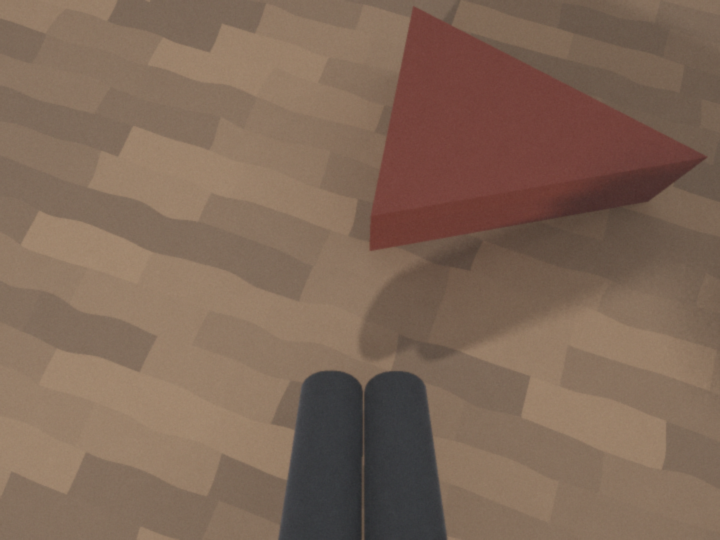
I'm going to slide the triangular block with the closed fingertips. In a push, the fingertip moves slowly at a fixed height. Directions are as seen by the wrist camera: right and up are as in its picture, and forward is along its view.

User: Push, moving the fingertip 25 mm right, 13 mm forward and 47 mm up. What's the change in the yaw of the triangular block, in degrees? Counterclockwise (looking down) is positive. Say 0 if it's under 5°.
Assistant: -11

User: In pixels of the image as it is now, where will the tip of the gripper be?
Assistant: [462, 188]

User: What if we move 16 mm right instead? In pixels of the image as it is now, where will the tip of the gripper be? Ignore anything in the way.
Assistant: [435, 387]

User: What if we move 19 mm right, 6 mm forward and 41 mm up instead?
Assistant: [442, 207]
